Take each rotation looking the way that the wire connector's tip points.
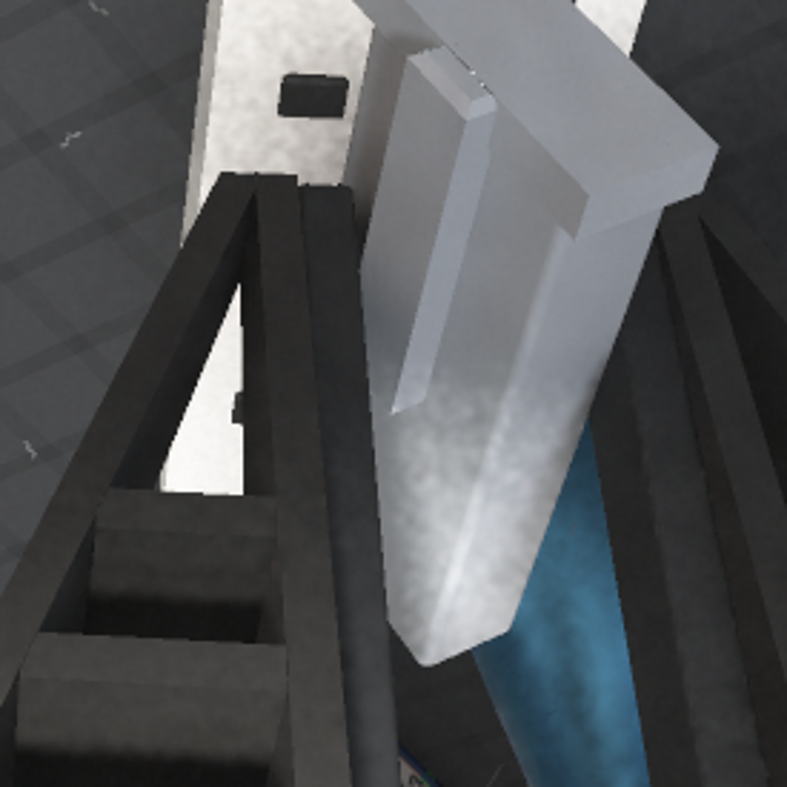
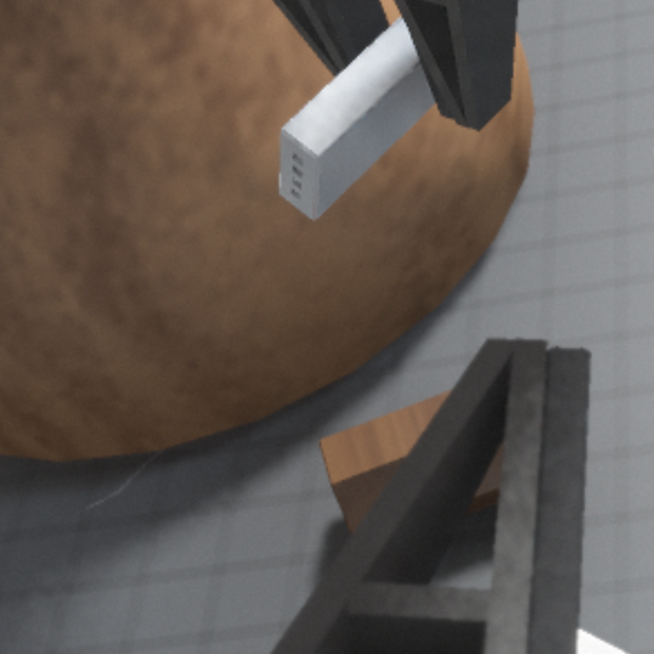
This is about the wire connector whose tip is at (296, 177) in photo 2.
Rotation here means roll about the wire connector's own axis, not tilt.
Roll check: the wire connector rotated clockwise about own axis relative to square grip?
no
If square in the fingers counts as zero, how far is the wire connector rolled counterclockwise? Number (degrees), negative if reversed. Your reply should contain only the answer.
30
